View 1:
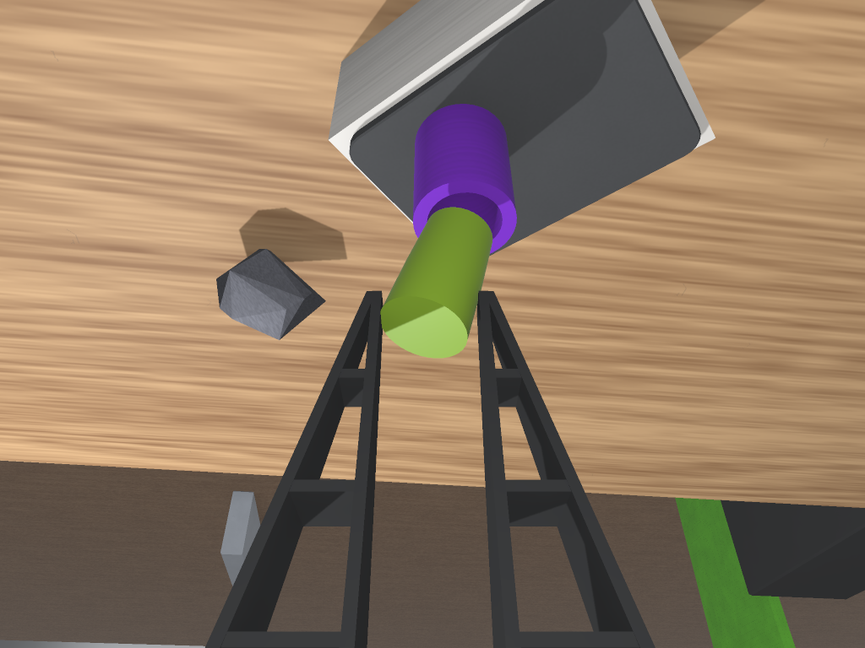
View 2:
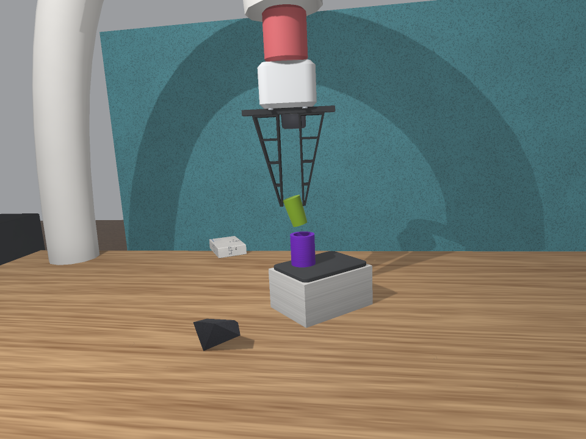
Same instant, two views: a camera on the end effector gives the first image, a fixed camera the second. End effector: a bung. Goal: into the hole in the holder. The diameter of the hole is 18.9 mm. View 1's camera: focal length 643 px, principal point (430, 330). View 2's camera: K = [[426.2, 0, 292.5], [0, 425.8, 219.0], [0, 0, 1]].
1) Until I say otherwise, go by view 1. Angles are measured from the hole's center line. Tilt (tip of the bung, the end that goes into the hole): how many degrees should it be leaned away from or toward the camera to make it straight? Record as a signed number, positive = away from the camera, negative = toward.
-2°
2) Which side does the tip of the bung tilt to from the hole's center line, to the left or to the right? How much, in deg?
Right, 16 degrees
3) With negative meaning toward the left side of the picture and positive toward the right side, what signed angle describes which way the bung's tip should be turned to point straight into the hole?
-16°
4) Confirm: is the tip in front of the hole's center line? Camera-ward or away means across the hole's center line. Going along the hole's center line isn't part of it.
Yes
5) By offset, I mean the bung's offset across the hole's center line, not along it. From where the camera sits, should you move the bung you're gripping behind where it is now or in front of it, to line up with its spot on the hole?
Behind
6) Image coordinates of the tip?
(459, 234)
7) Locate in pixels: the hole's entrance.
(464, 222)
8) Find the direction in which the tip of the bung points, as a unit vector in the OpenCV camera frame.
[0.28, -0.74, 0.61]
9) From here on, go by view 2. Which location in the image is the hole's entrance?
(302, 234)
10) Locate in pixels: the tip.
(300, 224)
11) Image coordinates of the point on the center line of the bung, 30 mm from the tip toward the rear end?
(291, 197)
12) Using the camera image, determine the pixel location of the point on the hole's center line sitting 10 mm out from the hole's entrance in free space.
(301, 225)
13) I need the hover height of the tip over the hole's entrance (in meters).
0.0099 m
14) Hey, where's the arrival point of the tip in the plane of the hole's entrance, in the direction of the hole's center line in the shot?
(300, 233)
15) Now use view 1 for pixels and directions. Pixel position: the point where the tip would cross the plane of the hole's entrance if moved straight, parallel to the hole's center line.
(458, 207)
